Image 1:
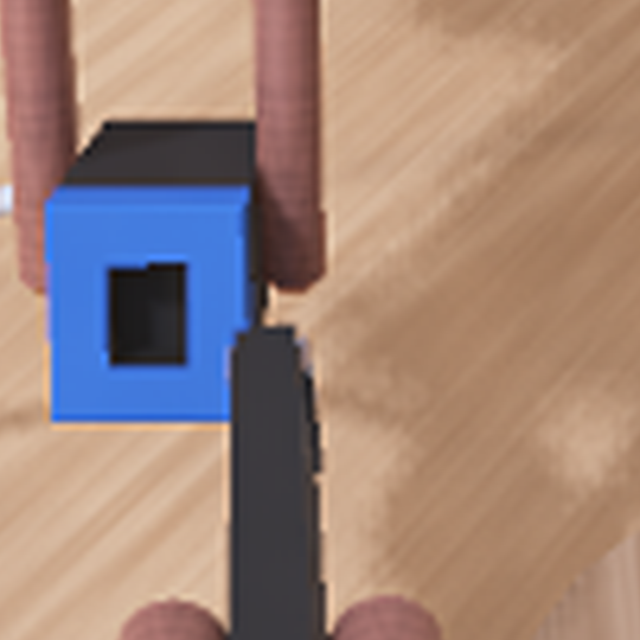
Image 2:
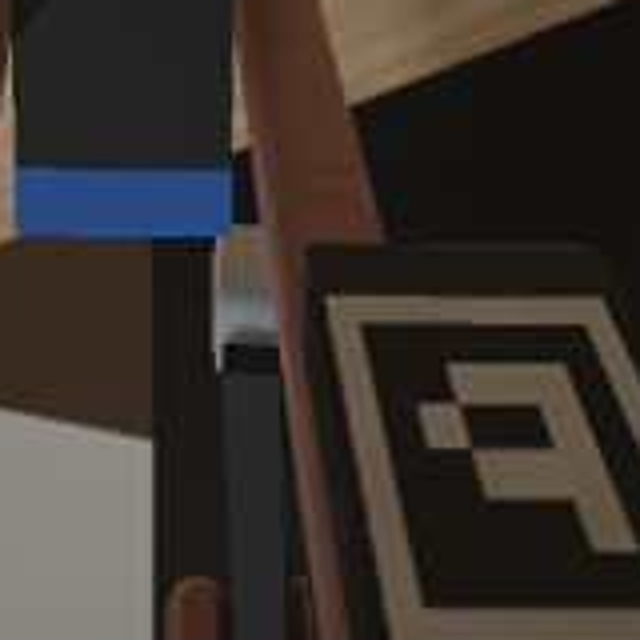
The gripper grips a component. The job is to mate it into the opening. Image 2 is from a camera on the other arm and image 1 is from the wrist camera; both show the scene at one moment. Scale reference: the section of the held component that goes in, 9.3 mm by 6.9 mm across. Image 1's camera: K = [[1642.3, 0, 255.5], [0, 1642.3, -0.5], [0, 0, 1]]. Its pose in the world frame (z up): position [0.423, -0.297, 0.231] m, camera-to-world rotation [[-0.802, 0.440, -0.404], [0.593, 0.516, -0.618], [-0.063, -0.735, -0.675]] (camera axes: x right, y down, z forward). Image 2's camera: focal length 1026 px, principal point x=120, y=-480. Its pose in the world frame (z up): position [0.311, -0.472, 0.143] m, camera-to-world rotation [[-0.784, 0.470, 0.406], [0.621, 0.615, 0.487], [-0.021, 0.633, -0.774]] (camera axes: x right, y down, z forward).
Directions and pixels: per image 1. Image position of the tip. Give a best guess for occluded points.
x=275, y=381

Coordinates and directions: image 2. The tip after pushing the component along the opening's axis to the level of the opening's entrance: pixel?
x=249, y=142

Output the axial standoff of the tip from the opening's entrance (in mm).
12.0

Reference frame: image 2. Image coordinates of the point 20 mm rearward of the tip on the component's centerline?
x=253, y=424

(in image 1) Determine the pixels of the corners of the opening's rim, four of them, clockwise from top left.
x=105, y=265, x=186, y=265, x=188, y=367, x=109, y=367

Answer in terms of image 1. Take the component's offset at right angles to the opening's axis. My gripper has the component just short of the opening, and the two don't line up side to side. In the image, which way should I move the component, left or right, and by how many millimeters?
Left, 12.7 mm

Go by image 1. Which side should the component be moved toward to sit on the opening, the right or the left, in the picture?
left

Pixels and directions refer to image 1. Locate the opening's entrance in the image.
x=147, y=316

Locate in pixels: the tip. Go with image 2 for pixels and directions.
x=248, y=255

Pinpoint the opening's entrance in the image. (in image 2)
x=122, y=154

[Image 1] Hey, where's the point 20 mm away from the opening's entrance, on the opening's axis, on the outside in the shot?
x=118, y=394

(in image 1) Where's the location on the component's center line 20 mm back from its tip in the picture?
x=278, y=496

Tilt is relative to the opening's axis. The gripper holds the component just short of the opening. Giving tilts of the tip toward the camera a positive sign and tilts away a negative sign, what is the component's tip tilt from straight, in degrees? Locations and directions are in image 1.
+4°

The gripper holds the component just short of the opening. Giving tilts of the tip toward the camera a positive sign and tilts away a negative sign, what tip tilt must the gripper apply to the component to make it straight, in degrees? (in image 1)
-4°

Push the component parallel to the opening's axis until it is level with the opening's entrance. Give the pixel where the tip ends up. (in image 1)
x=280, y=334

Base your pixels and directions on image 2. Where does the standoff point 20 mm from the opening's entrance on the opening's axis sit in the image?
x=122, y=344
